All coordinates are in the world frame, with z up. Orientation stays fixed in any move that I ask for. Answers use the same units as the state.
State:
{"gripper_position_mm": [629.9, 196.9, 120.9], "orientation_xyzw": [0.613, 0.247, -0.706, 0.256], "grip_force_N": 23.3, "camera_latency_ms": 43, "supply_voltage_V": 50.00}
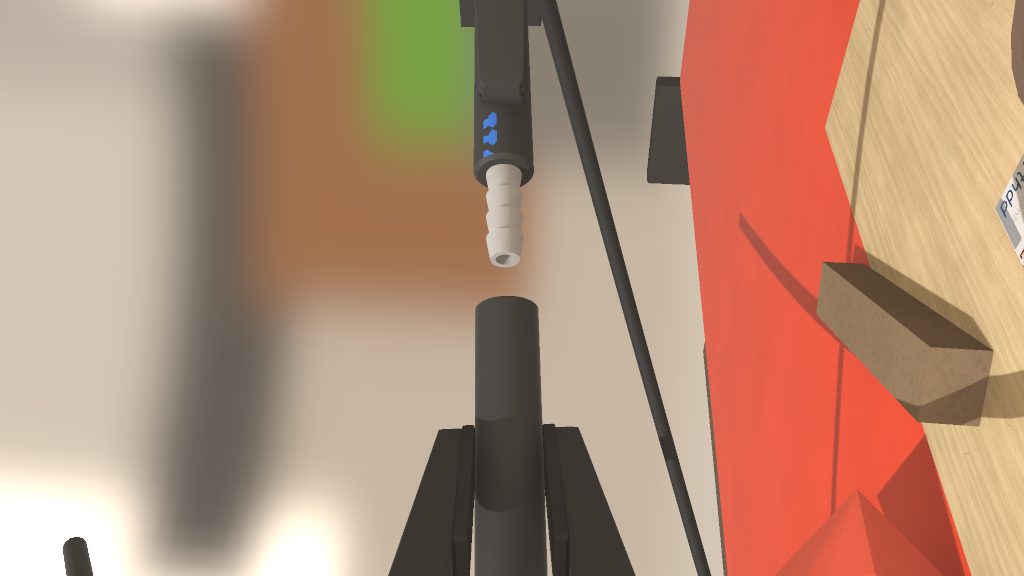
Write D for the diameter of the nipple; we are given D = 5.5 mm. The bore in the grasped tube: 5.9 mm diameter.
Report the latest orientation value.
[0.613, 0.247, -0.706, 0.256]
